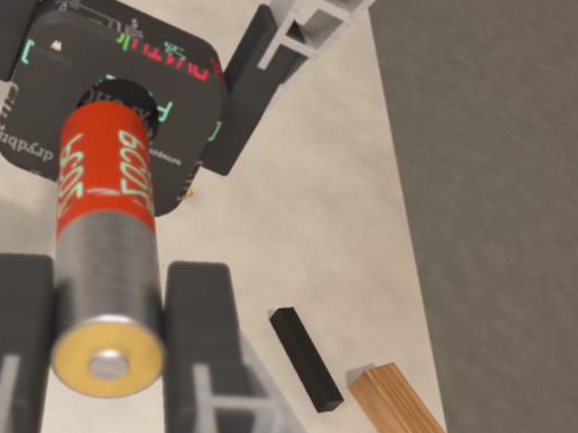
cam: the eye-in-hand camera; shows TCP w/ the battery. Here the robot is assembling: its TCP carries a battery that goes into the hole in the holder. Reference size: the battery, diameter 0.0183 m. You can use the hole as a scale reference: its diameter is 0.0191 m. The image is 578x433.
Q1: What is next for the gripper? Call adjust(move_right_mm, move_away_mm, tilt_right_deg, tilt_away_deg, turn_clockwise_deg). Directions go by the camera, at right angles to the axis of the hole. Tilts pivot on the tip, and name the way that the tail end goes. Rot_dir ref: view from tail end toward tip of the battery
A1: adjust(2.6, 0.4, -3, -8, 0)
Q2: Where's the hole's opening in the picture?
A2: (116, 120)
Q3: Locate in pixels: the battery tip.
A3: (103, 140)
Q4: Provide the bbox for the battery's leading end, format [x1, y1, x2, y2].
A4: [61, 100, 146, 176]
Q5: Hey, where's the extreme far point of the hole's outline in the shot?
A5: (114, 160)
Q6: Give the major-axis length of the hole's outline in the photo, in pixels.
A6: 85 px
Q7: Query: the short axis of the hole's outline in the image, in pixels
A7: 82 px
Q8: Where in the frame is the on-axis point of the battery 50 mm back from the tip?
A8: (107, 297)
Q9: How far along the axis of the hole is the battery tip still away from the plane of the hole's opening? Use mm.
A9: 12.1 mm
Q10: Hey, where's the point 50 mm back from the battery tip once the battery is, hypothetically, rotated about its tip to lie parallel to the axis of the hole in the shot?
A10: (94, 262)
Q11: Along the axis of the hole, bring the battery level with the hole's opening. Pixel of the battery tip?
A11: (105, 118)
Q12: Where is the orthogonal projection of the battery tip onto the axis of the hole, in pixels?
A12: (115, 142)
